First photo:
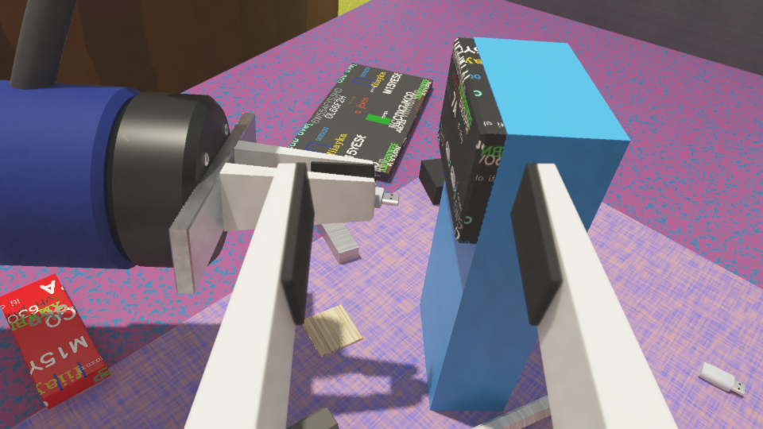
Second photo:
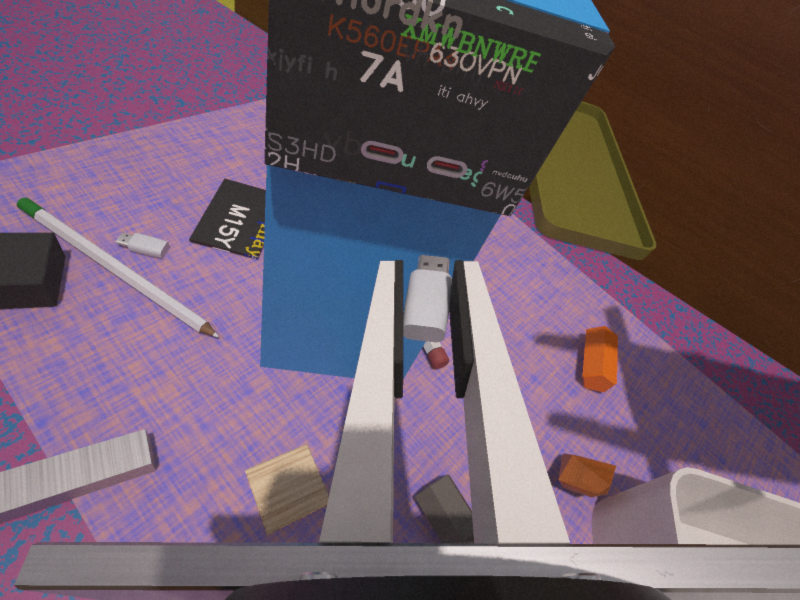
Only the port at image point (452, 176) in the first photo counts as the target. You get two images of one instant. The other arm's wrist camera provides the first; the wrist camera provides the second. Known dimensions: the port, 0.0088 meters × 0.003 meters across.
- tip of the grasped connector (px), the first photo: (398, 200)
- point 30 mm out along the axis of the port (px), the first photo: (379, 173)
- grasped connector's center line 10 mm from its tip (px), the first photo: (375, 197)
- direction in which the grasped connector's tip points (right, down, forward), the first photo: [0.99, 0.14, -0.04]
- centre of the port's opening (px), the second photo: (447, 167)
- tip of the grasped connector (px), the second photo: (434, 258)
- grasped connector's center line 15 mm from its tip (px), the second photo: (427, 302)
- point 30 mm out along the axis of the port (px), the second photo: (454, 249)
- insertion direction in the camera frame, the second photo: [0.00, -0.80, 0.59]
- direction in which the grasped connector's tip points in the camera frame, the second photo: [0.15, -0.78, 0.61]
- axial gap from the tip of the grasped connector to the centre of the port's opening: 20.6 mm
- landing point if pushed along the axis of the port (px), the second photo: (431, 206)
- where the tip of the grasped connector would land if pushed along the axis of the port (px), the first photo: (447, 202)
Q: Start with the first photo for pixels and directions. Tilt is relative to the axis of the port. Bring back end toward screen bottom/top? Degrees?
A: Toward screen bottom, 5°
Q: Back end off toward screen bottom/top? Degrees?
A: Toward screen top, 5°
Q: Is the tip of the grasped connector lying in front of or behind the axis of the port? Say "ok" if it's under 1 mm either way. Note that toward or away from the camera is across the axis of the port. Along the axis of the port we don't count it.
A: behind
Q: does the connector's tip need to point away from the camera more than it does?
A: yes
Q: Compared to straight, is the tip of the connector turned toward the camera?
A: Yes
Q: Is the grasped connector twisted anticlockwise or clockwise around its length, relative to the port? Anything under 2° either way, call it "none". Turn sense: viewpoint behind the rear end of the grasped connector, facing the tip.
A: anticlockwise
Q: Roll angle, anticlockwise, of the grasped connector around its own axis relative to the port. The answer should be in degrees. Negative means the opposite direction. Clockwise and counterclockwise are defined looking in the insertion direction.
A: 15
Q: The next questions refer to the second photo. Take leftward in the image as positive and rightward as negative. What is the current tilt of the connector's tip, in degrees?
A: -8°
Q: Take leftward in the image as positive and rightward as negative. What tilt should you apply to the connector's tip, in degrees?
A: 8°
